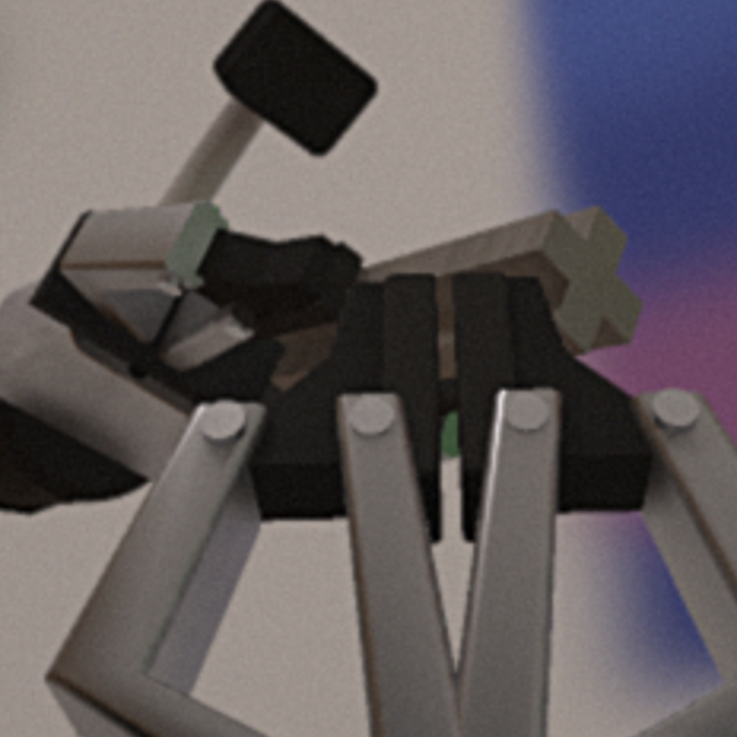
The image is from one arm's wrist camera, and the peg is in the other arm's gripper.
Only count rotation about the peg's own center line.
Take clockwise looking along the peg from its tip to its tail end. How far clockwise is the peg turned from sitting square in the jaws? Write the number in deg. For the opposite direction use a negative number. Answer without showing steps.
6.8

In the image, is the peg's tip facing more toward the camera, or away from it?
toward

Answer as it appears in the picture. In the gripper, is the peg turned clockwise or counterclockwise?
clockwise
